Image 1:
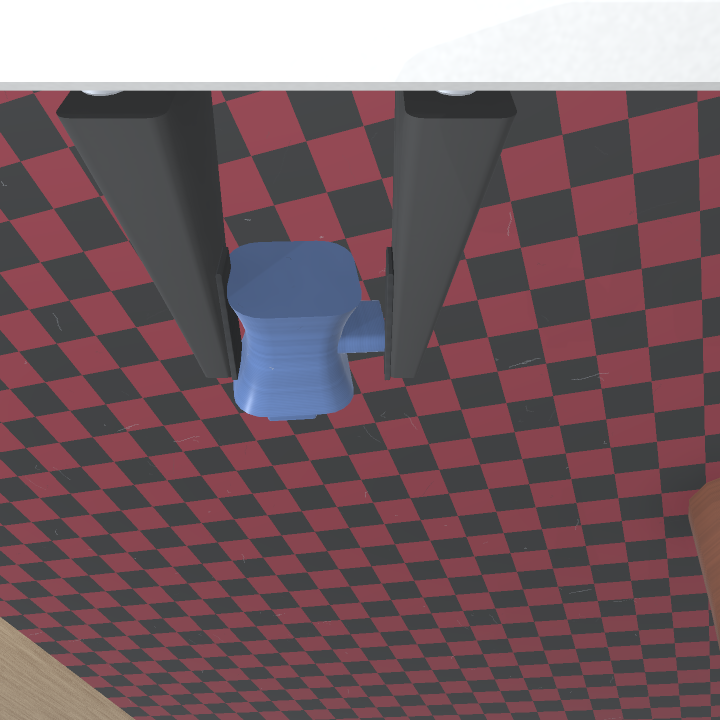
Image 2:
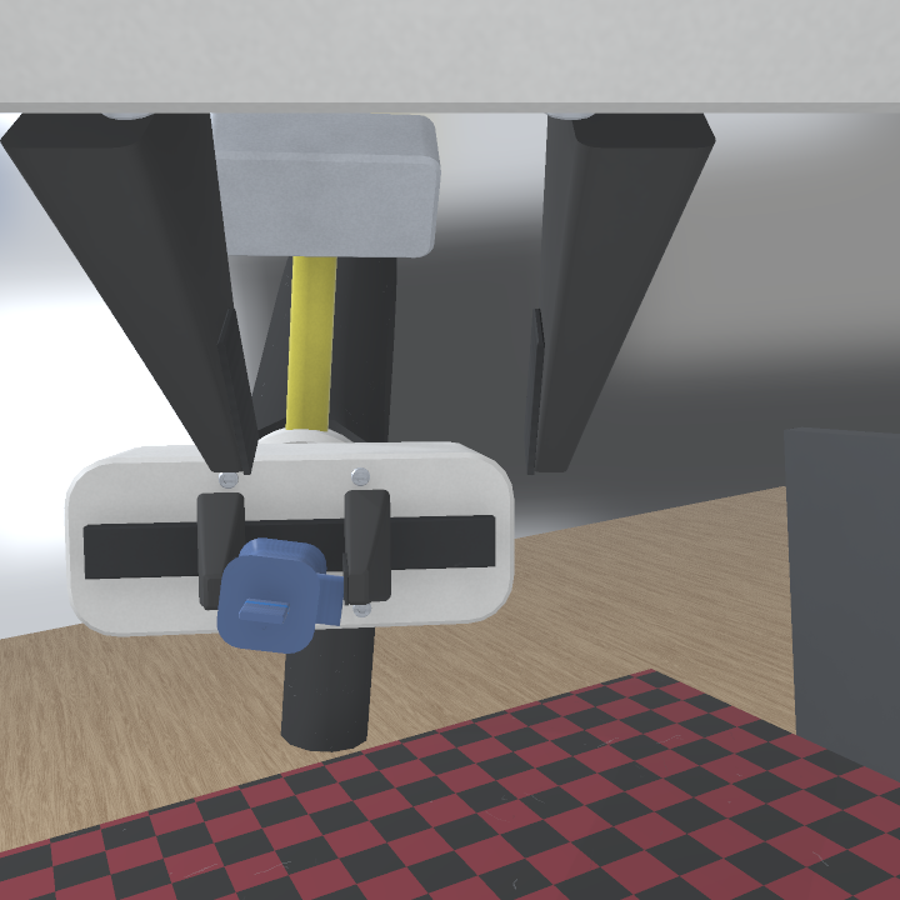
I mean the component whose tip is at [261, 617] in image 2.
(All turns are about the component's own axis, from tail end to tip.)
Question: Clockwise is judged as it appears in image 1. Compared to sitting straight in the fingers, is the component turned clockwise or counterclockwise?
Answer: Counterclockwise
